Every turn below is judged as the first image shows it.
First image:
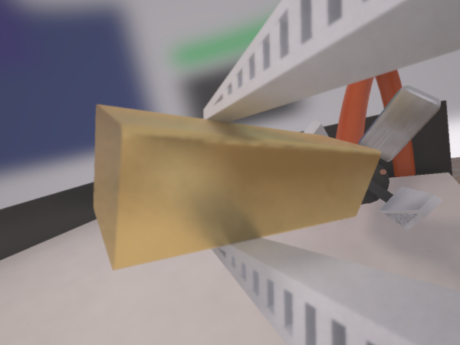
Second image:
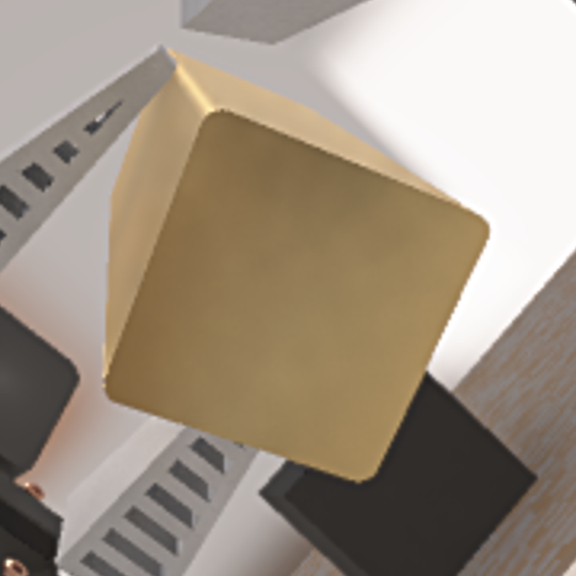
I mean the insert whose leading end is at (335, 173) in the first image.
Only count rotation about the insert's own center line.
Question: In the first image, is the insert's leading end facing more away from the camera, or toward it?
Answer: Away

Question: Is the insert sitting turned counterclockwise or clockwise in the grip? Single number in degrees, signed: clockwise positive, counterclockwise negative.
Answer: 21
